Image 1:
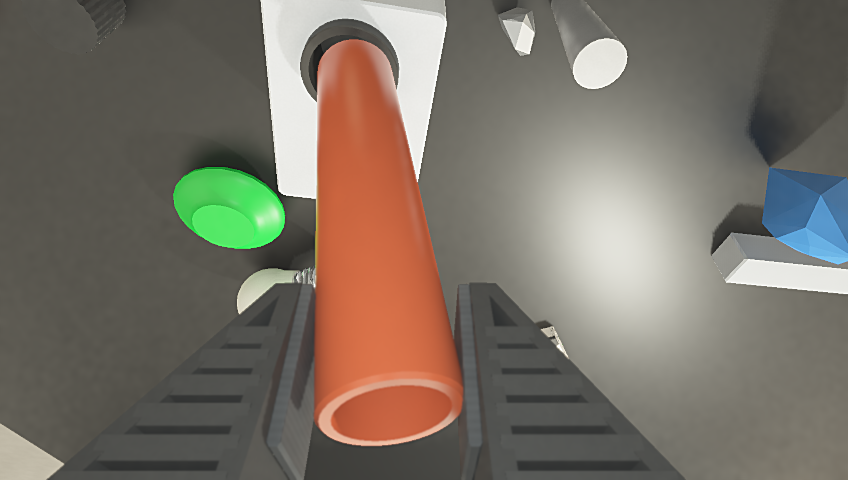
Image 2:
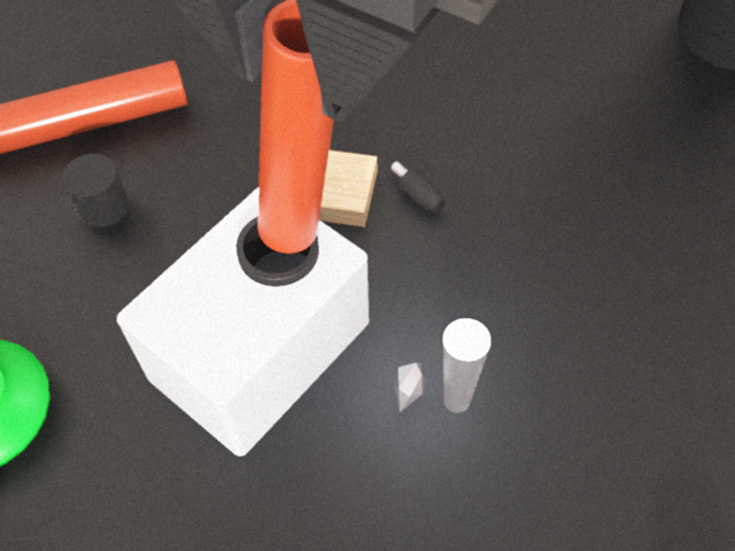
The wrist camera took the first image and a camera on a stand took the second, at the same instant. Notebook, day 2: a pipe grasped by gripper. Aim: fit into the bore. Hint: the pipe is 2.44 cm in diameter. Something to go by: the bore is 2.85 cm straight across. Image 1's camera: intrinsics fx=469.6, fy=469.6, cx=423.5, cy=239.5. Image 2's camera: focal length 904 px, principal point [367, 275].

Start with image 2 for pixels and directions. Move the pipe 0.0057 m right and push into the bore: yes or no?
No. That move goes the wrong way. Tilt the pipe's rear end 7 degrees left and 5 degrees away from the camera, pivoting on its leading end. Shift the pipe 0.0057 m left. Then push it straight in.
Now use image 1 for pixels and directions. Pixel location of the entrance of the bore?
[349, 75]
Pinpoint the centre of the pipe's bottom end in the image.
[355, 76]
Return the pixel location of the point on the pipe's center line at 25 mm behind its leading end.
[359, 116]
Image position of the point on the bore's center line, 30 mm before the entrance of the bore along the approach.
[338, 122]
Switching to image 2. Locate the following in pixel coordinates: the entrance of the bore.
[276, 244]
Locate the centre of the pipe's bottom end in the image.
[287, 226]
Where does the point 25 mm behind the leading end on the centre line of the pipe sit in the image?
[290, 193]
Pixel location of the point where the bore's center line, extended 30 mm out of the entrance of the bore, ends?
[269, 201]
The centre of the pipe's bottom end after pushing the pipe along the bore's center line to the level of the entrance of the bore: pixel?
[290, 239]
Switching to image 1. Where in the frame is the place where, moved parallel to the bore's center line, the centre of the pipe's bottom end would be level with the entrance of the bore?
[358, 63]
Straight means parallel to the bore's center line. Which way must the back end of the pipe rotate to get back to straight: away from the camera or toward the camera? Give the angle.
Away from the camera, 3°
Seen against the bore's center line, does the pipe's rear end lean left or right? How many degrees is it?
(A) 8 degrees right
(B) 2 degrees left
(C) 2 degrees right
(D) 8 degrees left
A
